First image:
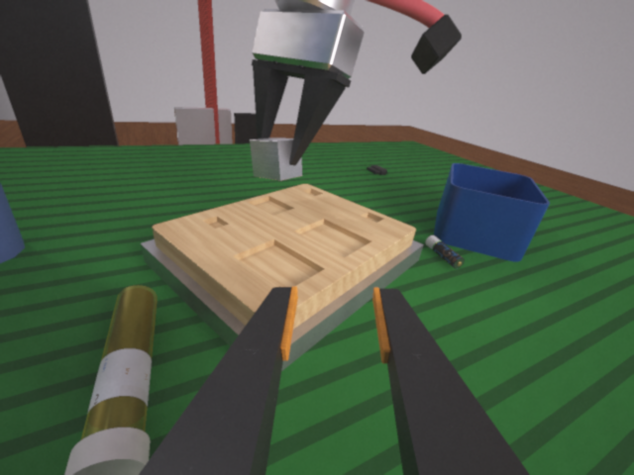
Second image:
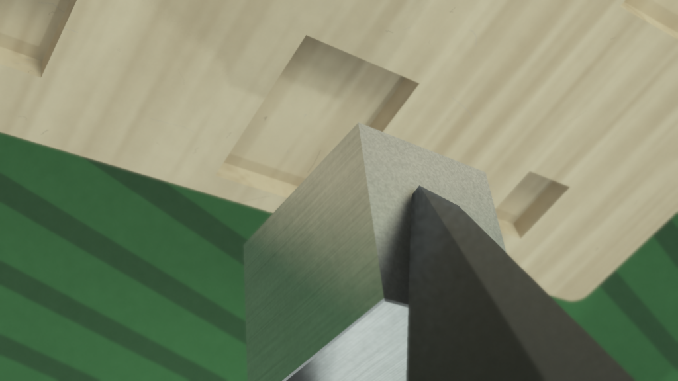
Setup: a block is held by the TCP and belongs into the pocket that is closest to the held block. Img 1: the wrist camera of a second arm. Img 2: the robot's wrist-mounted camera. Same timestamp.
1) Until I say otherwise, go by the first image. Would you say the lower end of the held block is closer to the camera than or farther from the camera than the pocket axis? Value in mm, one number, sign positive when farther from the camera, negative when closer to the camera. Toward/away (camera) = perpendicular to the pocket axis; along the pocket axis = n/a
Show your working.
The first image: leading end at (277, 176), pocket at (271, 205)
The second image: leading end at (360, 208), pocket at (315, 130)
Let g be the gap along the axis, d the offset away from the first image's camera, and s the offset to the right in the first image
s ≈ 6.2 mm
In the first image it looks 30.0 mm out along the axis: 0.92 g + 0.4 d = 30.0
In the second image it looks 4.0 mm across the axis (right is positive): -1.0 d - 0.07 s = 4.0
Solving: g = 34.5 mm, d = -4.4 mm
Answer: -4.4

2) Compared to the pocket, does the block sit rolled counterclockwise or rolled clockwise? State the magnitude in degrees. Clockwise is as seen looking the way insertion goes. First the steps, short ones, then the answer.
Across its leading end, its midline runs from (266, 178) to (288, 174)
Matched to the pocket, that would run from (266, 178) to (288, 174)
So it's rolled about 0°
Answer: 0 degrees

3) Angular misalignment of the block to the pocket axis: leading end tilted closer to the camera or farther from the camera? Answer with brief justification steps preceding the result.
If it were straight, the block would be seen about 71° from end-on
It's seen about 80° from end-on
Its back end leans 80 - 71 = 9° farther from the camera, so its leading end points closer to the camera
Answer: closer
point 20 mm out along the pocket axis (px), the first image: (271, 187)
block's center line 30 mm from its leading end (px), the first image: (275, 146)
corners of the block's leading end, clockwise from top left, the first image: (253, 176), (275, 172), (302, 175), (280, 180)
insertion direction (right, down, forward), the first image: [-0.10, 0.87, 0.49]
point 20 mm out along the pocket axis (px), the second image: (332, 187)
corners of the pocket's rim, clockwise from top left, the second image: (306, 35), (419, 83), (323, 209), (215, 175)
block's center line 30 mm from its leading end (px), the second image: (378, 342)
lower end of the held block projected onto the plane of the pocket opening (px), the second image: (326, 104)
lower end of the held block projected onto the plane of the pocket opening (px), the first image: (276, 206)

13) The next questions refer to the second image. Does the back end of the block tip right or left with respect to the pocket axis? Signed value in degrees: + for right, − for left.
-8

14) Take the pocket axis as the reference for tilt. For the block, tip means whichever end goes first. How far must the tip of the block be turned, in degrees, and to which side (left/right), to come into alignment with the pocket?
8 degrees, left
